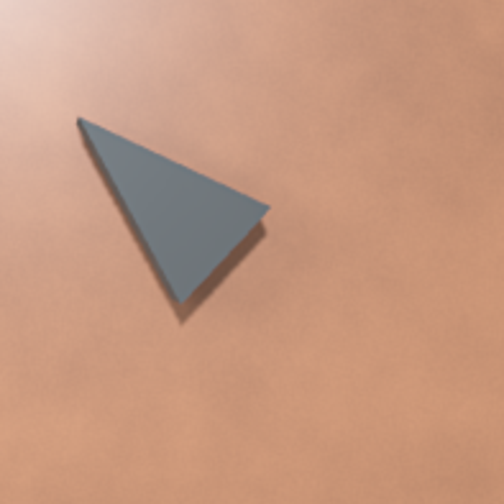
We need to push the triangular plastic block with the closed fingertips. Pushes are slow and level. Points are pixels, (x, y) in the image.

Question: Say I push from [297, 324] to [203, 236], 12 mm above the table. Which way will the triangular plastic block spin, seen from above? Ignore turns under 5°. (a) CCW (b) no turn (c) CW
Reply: b
